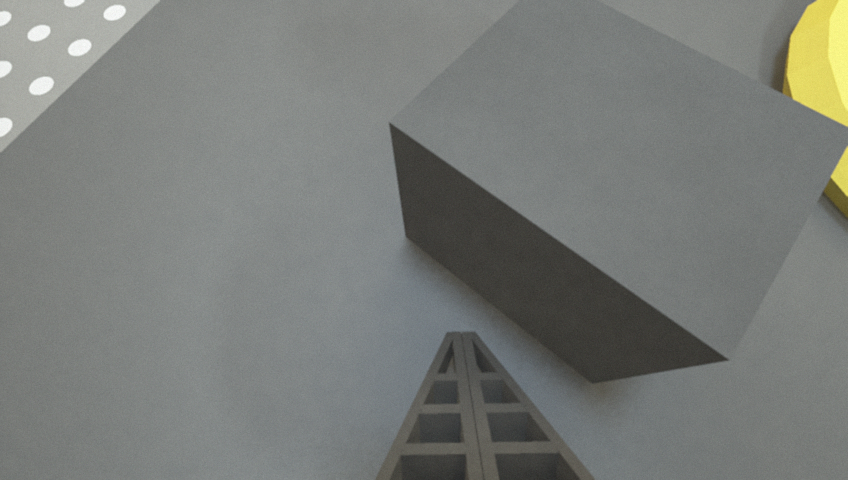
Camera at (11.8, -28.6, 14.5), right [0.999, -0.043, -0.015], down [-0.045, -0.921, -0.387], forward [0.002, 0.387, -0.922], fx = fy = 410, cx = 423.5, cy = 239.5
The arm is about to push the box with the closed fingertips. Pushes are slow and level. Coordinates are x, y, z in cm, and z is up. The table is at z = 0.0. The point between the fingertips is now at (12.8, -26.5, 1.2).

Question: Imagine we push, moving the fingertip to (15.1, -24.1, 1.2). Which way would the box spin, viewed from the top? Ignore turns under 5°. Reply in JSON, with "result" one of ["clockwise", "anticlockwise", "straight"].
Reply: {"result": "straight"}

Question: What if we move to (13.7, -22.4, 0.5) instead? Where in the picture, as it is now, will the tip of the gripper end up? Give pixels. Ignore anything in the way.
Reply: (475, 230)

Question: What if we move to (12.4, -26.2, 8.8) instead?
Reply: (467, 235)

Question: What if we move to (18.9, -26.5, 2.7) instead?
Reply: (675, 321)

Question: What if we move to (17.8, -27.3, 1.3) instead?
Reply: (624, 358)
